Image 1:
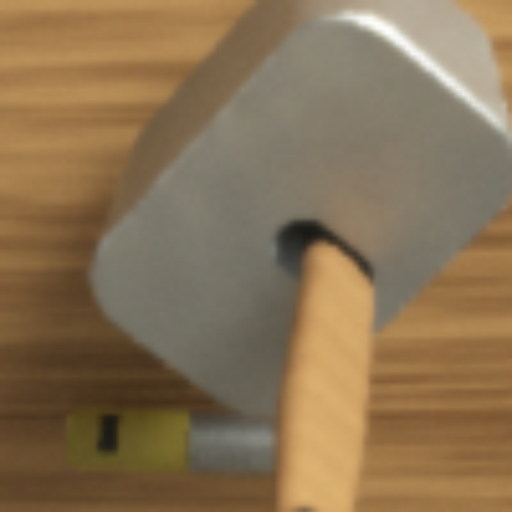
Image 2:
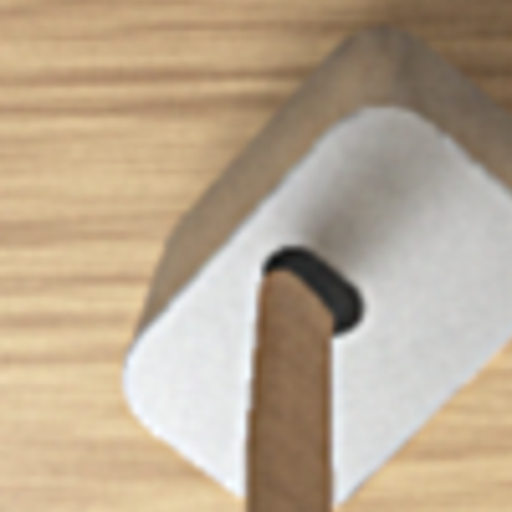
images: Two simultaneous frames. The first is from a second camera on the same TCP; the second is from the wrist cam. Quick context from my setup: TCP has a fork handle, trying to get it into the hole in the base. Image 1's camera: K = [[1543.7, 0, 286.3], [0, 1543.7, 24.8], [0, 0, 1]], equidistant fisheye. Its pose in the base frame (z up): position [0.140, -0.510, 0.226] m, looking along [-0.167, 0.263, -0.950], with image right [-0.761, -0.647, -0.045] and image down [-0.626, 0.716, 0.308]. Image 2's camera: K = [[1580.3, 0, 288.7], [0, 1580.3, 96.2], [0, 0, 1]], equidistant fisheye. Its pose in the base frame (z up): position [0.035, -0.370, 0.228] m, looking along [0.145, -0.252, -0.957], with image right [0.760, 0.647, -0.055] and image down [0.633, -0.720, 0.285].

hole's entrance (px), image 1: (323, 263)
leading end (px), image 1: (340, 265)
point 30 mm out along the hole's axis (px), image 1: (317, 379)
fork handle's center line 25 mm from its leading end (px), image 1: (329, 350)
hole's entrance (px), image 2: (313, 291)
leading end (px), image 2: (295, 292)
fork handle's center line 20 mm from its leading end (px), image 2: (292, 367)
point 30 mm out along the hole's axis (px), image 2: (302, 399)
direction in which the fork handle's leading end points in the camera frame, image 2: [0.02, -0.33, 0.94]
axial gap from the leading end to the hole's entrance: 0 mm
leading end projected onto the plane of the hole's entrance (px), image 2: (295, 290)
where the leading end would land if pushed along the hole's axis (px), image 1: (340, 263)
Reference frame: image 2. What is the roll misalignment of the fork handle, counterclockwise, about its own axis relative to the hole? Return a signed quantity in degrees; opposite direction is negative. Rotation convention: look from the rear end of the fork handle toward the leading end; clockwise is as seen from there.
-5
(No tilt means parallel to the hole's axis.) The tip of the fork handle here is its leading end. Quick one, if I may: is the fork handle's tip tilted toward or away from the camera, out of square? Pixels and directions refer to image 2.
Toward
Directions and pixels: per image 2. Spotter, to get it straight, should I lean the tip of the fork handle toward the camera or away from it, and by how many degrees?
Away from the camera, 3°
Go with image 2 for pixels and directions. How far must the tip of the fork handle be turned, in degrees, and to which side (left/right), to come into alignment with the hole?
2 degrees, right
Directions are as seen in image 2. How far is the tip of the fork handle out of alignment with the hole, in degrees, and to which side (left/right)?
2 degrees, left
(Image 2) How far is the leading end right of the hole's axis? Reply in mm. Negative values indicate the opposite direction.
-2
